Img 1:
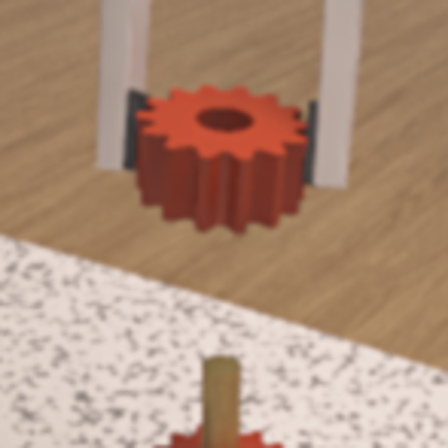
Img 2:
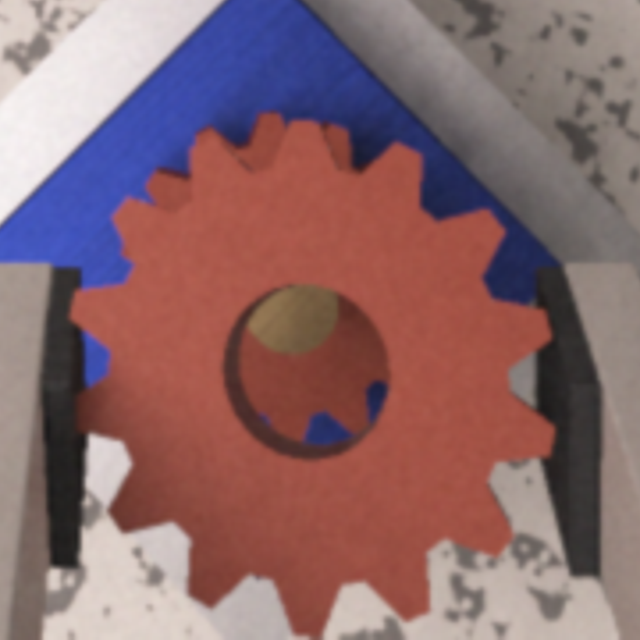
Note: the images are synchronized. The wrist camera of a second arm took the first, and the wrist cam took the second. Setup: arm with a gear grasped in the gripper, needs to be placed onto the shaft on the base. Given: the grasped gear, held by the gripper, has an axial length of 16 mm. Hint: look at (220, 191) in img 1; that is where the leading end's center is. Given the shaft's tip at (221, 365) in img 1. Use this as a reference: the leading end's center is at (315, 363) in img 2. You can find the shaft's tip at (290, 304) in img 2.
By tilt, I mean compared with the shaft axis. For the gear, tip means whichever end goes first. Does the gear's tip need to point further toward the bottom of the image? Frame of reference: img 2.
No
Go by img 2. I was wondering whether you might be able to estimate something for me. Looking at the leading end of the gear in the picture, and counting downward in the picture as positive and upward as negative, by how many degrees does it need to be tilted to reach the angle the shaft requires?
-5°
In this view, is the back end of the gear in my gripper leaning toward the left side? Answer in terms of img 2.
Yes
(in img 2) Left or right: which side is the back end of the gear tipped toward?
Left
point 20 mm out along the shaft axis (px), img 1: (221, 284)
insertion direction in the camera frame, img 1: [0.10, 0.85, 0.52]
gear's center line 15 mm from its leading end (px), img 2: (306, 370)
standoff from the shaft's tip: 41.0 mm
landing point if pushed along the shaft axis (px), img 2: (293, 307)
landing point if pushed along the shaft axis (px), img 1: (220, 364)
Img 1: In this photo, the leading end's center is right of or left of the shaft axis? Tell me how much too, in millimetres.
left, 0.3 mm
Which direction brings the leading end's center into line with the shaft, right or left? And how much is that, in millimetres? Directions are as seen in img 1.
right, 0.3 mm
